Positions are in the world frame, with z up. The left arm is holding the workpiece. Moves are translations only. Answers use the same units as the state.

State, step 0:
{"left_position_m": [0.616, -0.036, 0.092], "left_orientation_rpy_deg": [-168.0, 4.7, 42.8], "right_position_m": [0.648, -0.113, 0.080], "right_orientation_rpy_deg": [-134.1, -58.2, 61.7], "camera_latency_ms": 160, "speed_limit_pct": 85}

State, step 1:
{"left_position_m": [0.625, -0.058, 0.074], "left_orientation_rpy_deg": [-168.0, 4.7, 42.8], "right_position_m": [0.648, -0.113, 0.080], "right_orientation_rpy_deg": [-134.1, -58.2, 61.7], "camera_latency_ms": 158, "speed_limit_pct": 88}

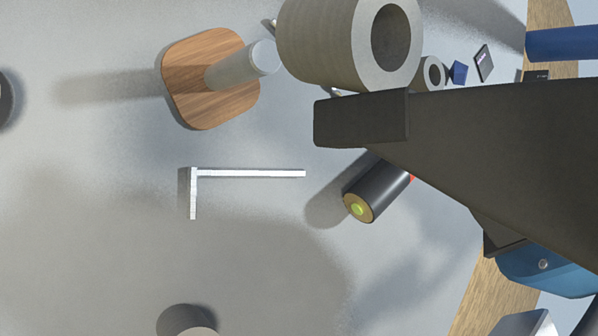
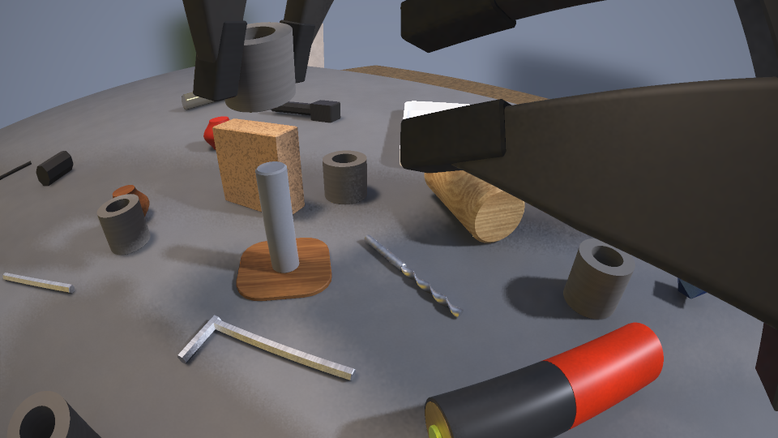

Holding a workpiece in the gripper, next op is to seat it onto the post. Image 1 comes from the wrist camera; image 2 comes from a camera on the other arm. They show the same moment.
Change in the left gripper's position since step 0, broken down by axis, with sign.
[0.009, -0.022, -0.018]
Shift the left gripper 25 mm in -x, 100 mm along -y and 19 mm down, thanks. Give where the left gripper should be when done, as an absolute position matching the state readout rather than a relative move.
[0.600, -0.158, 0.055]
